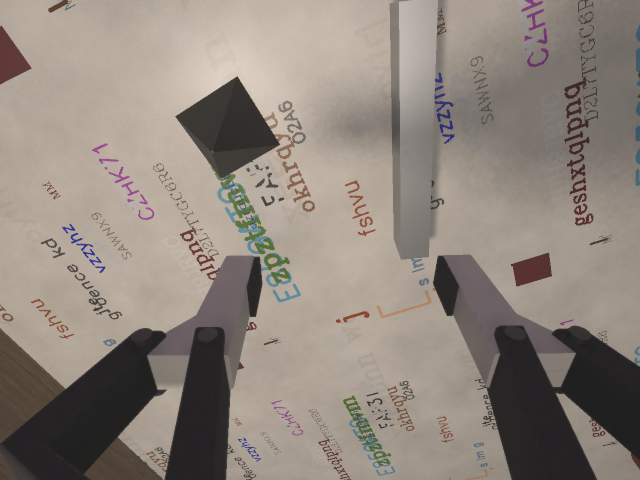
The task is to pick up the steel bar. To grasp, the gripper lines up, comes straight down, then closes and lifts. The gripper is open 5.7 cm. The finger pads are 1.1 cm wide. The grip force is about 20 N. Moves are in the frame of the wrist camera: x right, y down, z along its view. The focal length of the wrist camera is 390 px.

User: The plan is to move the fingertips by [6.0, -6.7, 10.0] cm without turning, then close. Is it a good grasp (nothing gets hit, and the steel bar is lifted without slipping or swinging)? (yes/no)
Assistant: yes

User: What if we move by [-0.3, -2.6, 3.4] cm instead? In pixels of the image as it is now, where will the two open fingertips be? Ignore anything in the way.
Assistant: [266, 202] and [403, 201]

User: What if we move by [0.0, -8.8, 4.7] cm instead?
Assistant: [277, 65] and [403, 65]

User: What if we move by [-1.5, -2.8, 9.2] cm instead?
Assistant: [259, 208] and [360, 208]

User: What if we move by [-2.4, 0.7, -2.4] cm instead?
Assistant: [158, 305] and [372, 304]

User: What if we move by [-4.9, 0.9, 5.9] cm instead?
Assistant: [177, 278] and [296, 278]

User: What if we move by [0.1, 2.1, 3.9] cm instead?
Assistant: [277, 311] and [410, 310]

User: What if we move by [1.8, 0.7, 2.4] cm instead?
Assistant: [316, 284] and [462, 283]
